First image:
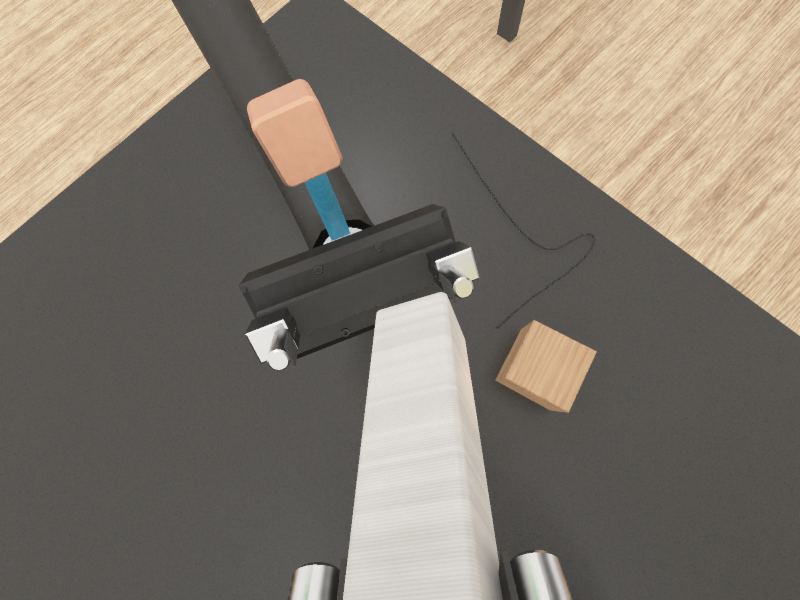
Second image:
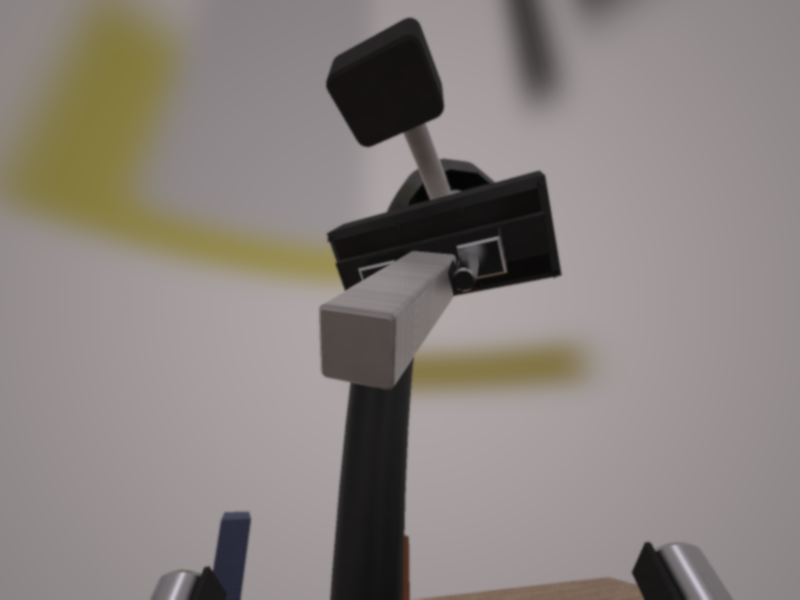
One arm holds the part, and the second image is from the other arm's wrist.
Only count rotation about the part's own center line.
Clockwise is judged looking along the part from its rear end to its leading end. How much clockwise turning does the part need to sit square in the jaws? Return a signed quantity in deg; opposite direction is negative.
17
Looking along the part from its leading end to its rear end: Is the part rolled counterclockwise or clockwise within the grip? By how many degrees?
17 degrees clockwise
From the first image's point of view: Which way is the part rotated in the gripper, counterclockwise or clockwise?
Counterclockwise
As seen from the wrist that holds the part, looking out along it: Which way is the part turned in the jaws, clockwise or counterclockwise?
Counterclockwise
